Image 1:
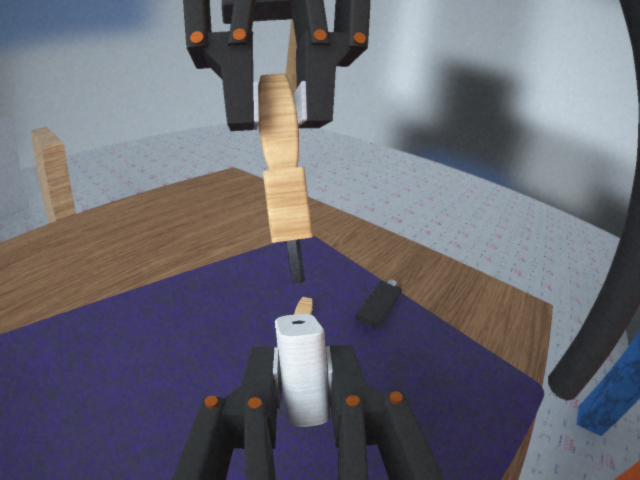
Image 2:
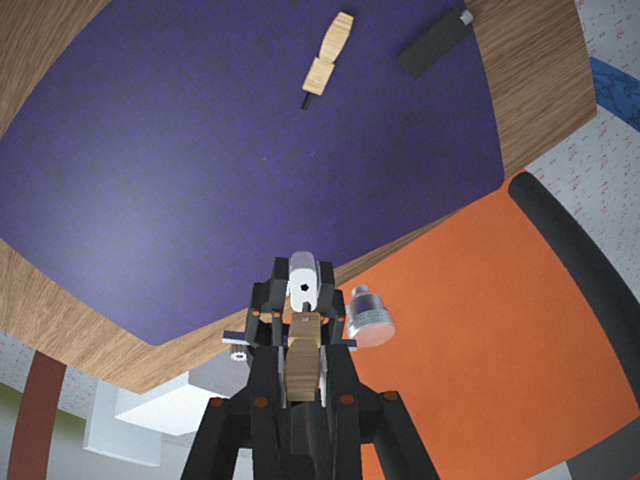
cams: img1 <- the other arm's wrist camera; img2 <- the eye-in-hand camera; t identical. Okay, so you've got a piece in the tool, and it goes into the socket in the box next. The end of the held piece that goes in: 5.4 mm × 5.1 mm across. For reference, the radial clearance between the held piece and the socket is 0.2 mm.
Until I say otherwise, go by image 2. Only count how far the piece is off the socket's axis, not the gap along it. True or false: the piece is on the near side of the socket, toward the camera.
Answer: False
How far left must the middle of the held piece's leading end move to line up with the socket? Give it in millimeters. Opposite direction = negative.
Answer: 0
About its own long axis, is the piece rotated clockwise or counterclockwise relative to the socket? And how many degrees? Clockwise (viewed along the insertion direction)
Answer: Unclear from this view: somewhere between 24.0° clockwise and 6.0° counterclockwise. I'd look again from closer, or from another side.
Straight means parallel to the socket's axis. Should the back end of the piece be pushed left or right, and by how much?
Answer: Right, 3.5°
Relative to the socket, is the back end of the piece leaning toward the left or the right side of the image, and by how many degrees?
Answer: Toward the left side, 3.5 degrees
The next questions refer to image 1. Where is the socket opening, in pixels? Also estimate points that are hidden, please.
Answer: (298, 322)
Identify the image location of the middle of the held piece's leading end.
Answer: (298, 282)
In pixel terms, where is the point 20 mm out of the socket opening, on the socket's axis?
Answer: (294, 273)
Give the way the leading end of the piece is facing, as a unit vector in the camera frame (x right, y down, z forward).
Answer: [0.13, 0.99, 0.06]
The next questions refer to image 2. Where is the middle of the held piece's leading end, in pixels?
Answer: (306, 304)
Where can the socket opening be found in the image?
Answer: (304, 287)
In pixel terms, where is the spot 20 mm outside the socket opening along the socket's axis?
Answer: (305, 300)
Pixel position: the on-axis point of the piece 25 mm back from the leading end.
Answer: (305, 325)
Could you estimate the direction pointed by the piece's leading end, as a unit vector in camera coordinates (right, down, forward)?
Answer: [-0.01, -0.25, 0.97]
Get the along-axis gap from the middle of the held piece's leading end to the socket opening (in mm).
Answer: 17
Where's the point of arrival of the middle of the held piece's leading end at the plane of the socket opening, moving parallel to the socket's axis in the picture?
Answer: (305, 293)
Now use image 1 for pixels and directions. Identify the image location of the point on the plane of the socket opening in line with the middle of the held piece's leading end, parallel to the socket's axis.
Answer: (301, 324)
